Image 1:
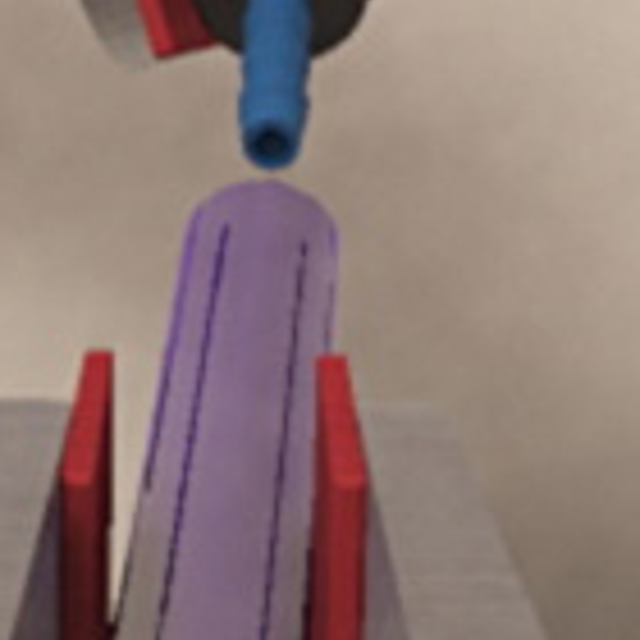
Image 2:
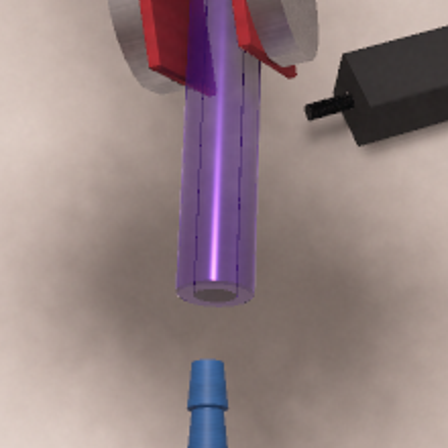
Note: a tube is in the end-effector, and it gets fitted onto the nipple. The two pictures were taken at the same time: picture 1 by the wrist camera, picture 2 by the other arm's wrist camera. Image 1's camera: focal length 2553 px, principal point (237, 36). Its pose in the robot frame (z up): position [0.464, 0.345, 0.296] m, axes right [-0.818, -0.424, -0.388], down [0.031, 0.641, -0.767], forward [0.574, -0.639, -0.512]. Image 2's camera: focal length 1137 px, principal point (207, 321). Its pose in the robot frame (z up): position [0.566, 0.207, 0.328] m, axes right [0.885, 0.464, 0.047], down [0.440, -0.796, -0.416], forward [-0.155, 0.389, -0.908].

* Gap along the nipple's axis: 8.4 mm
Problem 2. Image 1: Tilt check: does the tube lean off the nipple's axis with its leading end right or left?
Right
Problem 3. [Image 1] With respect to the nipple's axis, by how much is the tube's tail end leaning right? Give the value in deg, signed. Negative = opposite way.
-2
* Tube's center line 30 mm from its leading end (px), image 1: (217, 586)
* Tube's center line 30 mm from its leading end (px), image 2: (224, 58)
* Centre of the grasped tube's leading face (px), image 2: (215, 295)
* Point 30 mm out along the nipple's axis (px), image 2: (207, 115)
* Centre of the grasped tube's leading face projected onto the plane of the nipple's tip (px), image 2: (215, 367)
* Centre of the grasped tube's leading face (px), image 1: (262, 245)
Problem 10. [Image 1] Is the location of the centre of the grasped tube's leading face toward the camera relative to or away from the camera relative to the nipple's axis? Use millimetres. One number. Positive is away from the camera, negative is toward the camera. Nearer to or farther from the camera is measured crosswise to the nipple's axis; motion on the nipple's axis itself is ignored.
1.8
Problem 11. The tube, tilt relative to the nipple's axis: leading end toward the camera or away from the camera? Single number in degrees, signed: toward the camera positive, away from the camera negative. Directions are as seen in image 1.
0
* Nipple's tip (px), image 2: (207, 363)
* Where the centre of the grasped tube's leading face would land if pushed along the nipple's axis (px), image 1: (267, 171)
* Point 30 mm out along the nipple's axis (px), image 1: (254, 445)
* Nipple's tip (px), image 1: (271, 145)
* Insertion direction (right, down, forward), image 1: [0.04, -0.45, 0.89]
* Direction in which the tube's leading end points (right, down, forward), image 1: [0.08, -0.45, 0.89]
